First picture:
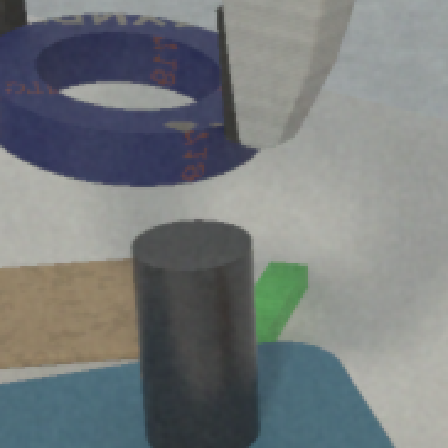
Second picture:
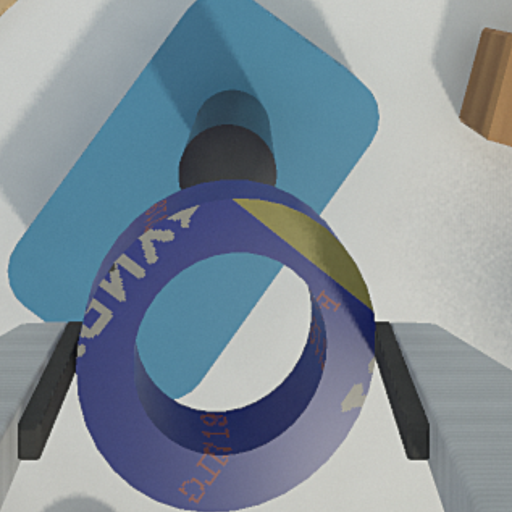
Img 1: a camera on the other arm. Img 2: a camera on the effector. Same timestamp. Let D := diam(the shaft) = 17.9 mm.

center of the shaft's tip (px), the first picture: (191, 244)
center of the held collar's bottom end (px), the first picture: (126, 120)
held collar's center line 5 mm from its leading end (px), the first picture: (128, 87)
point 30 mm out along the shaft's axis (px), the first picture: (180, 48)
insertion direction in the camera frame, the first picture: [0.03, 0.91, 0.42]
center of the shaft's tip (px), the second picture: (227, 174)
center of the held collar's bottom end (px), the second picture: (225, 318)
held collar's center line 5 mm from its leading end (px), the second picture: (229, 340)
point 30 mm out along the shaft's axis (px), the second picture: (219, 253)
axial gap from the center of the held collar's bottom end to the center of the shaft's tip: 23.2 mm
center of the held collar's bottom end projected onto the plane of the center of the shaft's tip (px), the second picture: (230, 242)
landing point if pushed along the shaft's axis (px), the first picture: (137, 274)
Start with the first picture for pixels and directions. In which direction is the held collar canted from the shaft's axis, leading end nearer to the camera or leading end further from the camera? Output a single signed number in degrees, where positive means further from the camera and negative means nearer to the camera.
6
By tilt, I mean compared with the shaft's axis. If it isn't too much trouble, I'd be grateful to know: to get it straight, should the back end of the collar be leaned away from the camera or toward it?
Away
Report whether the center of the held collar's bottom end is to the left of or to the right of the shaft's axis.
left
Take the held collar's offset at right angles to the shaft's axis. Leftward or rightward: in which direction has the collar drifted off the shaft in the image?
Leftward
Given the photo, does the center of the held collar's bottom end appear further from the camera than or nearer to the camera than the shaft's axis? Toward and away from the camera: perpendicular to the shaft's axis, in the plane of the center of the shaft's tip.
nearer
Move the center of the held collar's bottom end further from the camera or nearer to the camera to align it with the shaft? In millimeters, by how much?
9.1 mm further
